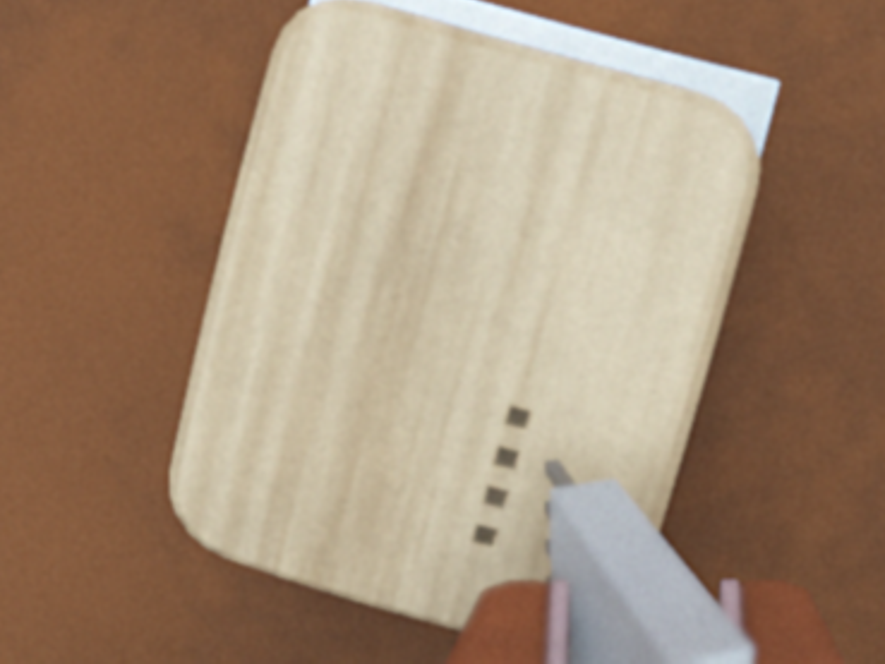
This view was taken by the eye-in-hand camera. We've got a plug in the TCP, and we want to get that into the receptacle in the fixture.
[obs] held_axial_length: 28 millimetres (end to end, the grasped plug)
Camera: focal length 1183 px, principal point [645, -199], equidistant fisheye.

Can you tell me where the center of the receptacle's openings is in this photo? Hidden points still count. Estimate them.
[500, 478]

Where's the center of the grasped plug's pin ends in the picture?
[552, 525]

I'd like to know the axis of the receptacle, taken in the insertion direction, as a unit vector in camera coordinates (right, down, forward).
[-0.05, 0.21, 0.98]

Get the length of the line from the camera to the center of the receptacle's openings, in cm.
9.5 cm

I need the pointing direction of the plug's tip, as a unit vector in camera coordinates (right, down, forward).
[-0.37, 0.04, 0.93]

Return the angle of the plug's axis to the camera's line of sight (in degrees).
36.2°

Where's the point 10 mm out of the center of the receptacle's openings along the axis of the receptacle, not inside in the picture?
[491, 527]

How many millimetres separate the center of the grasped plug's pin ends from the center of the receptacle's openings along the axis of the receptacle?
4.0 mm

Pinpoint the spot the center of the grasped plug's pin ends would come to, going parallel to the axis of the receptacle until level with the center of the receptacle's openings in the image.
[553, 506]

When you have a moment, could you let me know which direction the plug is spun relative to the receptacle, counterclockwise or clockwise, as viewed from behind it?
Counterclockwise

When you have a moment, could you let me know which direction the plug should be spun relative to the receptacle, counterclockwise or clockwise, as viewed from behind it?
Clockwise

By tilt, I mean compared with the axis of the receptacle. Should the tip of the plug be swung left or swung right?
It should be swung right.

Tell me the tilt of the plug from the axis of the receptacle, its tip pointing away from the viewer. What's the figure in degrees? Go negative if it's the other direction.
-6.9

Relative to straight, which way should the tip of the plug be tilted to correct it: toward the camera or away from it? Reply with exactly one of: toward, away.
away

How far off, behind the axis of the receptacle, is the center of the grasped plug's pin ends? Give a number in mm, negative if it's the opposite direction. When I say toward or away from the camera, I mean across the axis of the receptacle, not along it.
1.7
